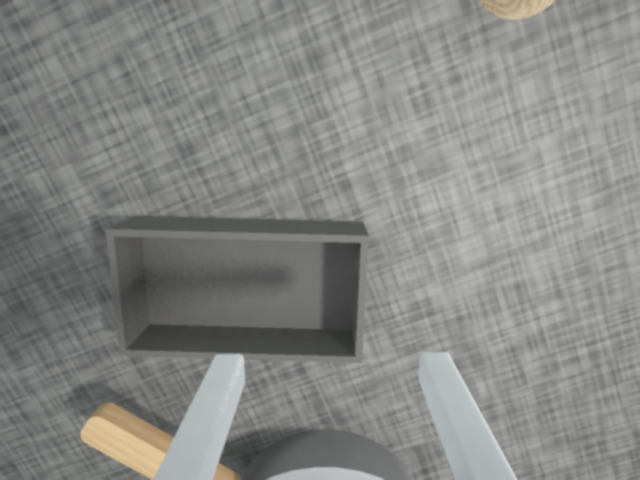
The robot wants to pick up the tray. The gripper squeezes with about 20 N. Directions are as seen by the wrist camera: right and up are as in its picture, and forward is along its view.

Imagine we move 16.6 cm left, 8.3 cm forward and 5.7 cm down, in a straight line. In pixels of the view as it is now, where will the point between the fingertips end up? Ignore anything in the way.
(44, 420)

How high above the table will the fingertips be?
4.9 cm

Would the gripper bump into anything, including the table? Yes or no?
No

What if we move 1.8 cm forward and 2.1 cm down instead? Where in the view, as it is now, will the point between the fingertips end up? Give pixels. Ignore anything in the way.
(330, 404)

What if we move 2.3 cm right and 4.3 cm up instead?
(391, 255)

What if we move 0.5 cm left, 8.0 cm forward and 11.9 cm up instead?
(318, 120)

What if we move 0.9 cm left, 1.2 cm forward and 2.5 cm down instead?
(307, 418)
